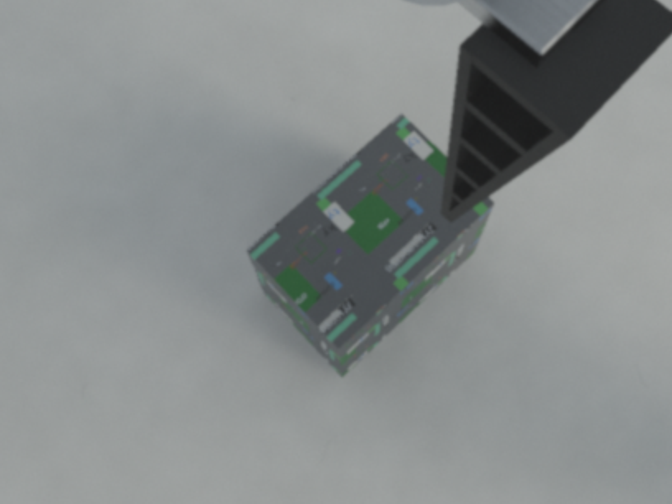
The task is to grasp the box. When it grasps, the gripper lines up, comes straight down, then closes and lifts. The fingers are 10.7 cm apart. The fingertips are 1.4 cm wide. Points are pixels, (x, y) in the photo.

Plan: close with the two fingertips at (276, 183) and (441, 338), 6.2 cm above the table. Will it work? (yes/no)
yes
